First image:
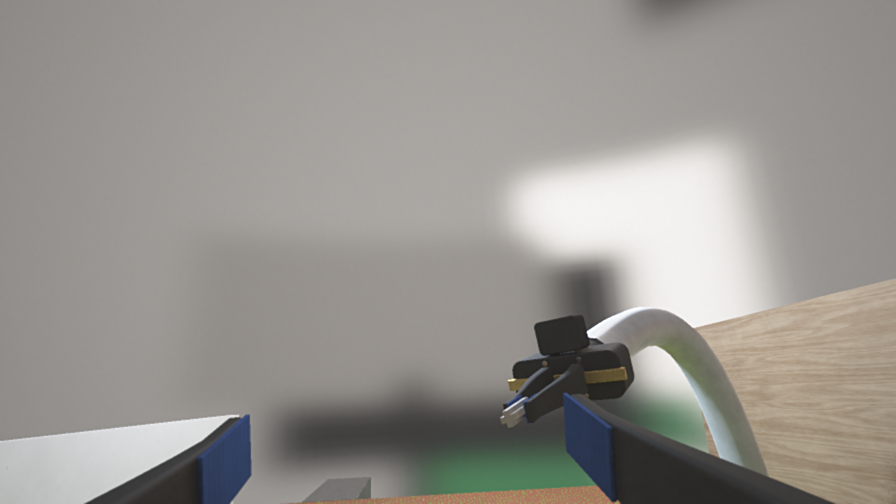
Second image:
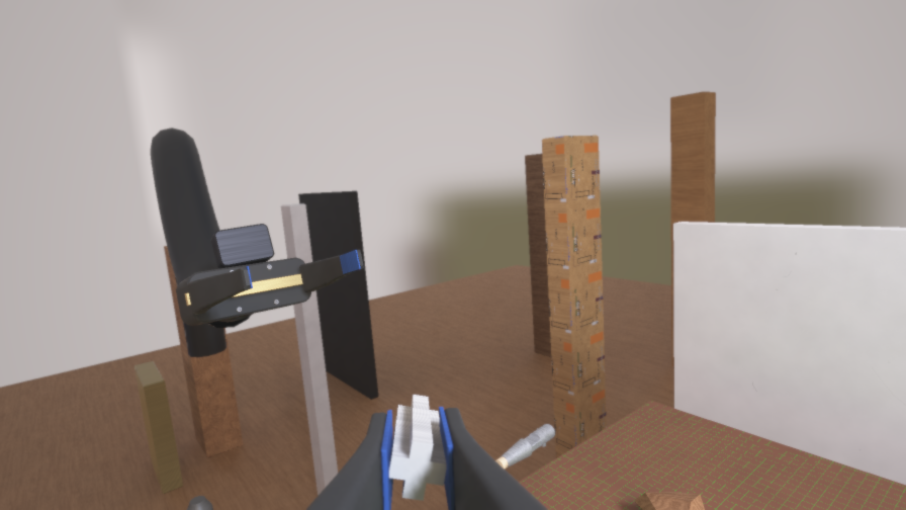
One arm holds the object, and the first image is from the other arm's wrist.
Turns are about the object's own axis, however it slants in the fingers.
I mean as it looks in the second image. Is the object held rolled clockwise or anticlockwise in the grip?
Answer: clockwise

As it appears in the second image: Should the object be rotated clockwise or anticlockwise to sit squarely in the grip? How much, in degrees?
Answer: anticlockwise, 12.5°

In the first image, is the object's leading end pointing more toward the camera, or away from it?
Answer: toward

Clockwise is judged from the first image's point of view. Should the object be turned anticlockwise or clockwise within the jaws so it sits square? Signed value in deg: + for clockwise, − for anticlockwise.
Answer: 12.5
